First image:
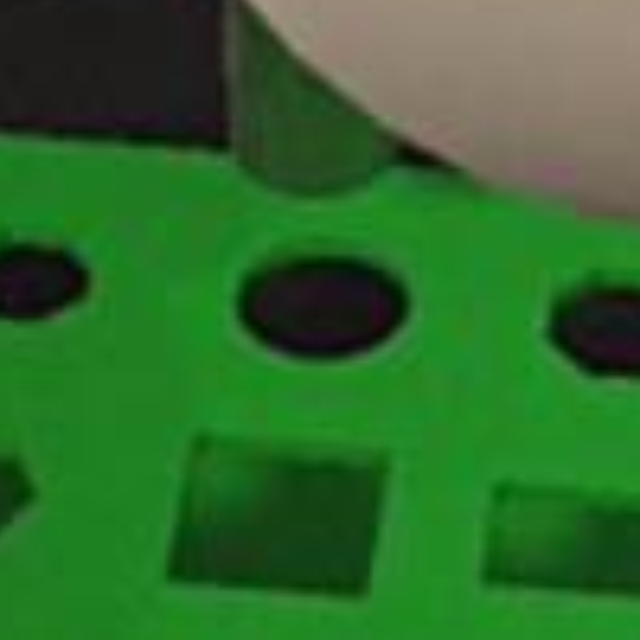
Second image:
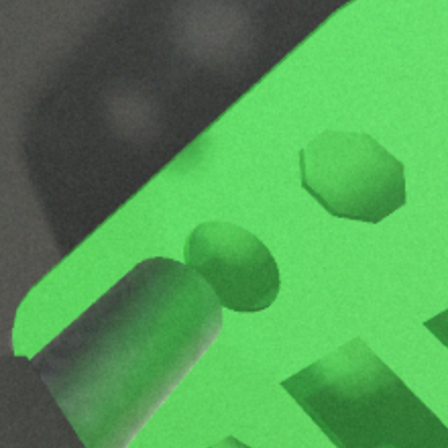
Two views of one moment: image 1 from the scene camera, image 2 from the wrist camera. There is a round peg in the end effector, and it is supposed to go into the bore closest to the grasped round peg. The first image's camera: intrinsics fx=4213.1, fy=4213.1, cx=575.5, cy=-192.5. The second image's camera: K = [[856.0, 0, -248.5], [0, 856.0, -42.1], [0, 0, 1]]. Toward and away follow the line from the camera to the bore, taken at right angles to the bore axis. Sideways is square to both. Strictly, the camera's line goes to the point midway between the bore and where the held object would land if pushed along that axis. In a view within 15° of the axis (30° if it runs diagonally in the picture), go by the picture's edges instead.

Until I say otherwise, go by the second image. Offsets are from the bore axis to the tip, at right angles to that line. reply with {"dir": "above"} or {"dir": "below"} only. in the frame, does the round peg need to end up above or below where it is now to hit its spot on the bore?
{"dir": "below"}
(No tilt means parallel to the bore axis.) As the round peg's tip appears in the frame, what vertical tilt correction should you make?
Tip tilted down
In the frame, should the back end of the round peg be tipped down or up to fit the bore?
up
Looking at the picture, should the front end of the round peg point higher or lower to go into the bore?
lower
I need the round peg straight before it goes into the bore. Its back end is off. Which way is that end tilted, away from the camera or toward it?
Toward the camera.
